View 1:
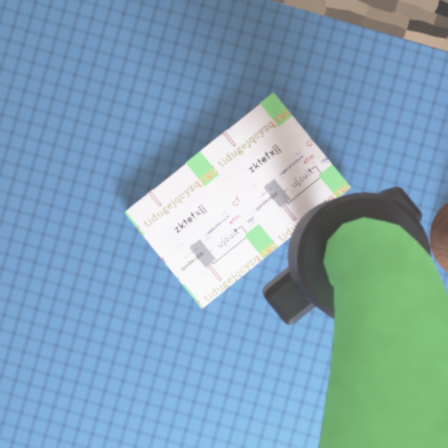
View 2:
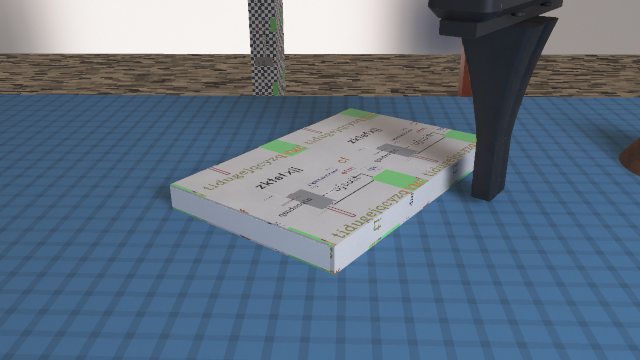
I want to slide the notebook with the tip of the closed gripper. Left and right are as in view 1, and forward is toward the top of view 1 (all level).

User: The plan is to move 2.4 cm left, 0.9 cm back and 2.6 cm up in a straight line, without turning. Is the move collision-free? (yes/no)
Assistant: yes
